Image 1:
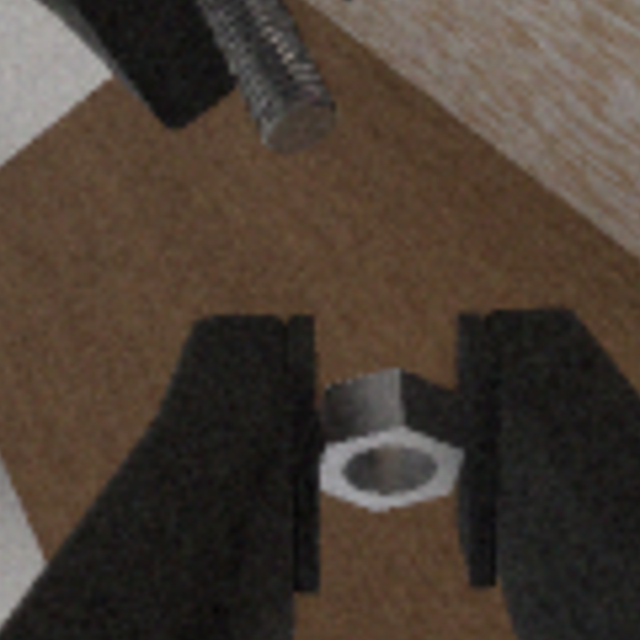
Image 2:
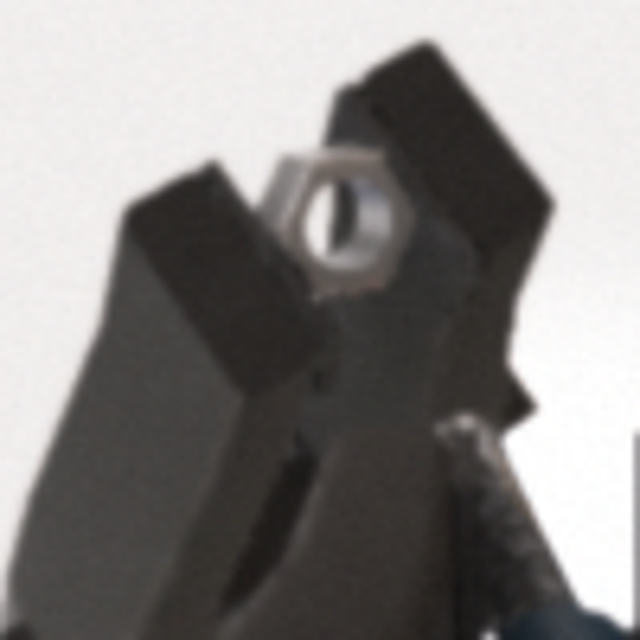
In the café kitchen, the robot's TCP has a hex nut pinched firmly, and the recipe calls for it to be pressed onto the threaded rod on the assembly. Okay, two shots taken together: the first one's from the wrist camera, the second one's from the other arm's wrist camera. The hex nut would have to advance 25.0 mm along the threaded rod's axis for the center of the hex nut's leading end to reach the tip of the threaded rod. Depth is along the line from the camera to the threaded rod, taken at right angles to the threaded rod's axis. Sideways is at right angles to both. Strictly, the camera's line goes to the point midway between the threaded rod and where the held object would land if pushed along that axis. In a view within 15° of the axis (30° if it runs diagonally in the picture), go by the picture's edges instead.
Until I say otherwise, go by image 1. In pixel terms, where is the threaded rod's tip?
(302, 129)

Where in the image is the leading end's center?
(385, 409)

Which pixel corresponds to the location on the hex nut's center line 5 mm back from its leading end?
(388, 454)

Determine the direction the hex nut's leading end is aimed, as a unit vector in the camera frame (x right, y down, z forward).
[-0.03, -0.74, 0.68]

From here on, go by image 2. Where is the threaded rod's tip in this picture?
(461, 454)

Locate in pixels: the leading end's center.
(350, 224)

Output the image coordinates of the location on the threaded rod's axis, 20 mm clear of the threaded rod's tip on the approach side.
(413, 347)

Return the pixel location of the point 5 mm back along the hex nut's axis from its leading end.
(327, 216)

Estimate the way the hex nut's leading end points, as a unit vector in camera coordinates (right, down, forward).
[0.48, 0.11, -0.87]

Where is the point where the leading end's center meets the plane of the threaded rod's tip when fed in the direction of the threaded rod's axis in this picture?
(404, 347)

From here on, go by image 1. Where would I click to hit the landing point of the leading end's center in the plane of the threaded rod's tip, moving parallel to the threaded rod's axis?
(290, 200)

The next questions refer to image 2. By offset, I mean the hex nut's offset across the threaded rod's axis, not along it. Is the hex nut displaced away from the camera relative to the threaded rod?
No

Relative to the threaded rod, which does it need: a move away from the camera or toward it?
away

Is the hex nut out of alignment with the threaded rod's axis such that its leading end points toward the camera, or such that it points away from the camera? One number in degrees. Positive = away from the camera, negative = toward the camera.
-7

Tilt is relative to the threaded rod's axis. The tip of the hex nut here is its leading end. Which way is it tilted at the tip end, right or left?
right

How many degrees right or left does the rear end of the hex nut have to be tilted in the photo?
20° right.

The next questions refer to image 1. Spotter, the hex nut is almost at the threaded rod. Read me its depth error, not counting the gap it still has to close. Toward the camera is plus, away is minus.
-11.3 mm

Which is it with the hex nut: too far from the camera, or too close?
Too far from the camera, 11.3 mm.

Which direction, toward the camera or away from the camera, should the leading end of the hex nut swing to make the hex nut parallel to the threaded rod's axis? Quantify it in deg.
Toward, 13°

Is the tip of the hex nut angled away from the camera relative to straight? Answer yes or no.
yes
